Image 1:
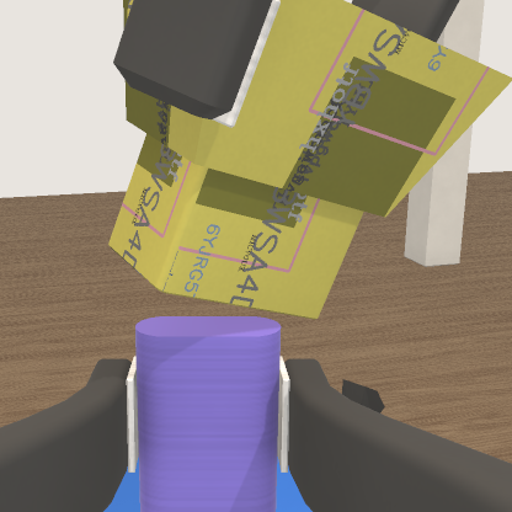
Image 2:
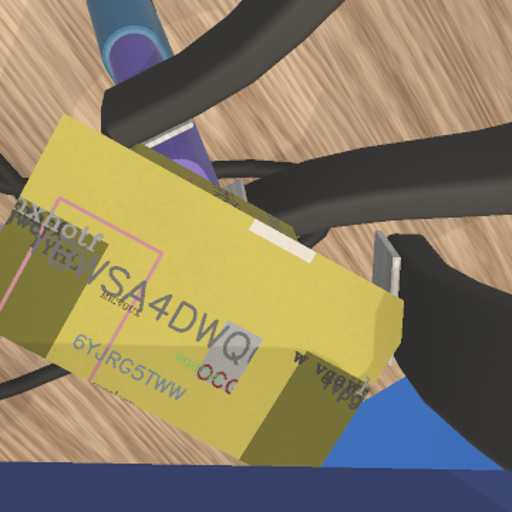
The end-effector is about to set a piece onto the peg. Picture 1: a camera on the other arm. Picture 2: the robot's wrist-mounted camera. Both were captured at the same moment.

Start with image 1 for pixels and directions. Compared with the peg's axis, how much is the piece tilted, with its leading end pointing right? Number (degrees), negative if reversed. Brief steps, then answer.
Leading end at [214, 283]
30 mm back along its center line: [283, 105]
If it were straight, that would be at [214, 93]
The difference has a component of 68.8 px right
At about 6.53 px/mm, that's 68.8 / 6.53 = 10.5 mm
Its rear end leans asin(10.5 / 30) = 20° that way, so its leading end points left
So: -20
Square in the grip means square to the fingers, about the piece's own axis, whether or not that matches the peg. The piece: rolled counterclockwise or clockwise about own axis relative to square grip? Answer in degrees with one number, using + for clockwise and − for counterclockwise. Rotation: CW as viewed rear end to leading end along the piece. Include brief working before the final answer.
Across its leading end, its midline runs from [130, 267] to [288, 297]
Square in the fingers, that would run from [164, 289] to [256, 277]
So it's rolled about 28° clockwise
So: 28
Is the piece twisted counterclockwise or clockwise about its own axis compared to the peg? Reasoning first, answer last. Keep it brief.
Across its leading end, its midline runs from [130, 267] to [288, 297]
Matched to the peg, that would run from [120, 249] to [306, 316]
So it's rolled about 32° counterclockwise
So: counterclockwise
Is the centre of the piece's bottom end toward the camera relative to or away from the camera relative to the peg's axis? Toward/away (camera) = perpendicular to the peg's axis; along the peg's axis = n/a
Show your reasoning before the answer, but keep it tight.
Image 1: leading end at [214, 283], peg at [208, 326]
Image 2: leading end at [190, 231], peg at [193, 212]
Let g be the gap along the axis, d the offset away from image 1's camera, and s the offset to the right in image 1
s ≈ 1.1 mm
In image 1 it looks 7.0 mm out along the axis: 0.95 g + 0.31 d = 7.0
In image 2 it looks -1.7 mm across the axis (right is positive): -0.98 d - 0.19 s = -1.7
Solving: g = 6.9 mm, d = 1.5 mm
So: away
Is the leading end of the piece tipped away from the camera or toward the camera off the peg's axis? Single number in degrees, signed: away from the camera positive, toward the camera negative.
-1
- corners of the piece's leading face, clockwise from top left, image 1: [104, 243], [258, 275], [320, 321], [159, 292]
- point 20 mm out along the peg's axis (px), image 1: [208, 205]
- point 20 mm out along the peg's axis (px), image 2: [214, 272]
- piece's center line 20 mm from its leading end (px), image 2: [190, 261]
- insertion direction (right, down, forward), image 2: [-0.17, -0.53, 0.83]
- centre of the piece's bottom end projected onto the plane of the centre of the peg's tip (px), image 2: [184, 212]
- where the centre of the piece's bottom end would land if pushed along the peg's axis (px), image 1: [214, 323]
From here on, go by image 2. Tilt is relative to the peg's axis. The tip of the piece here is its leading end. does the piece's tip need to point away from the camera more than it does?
no
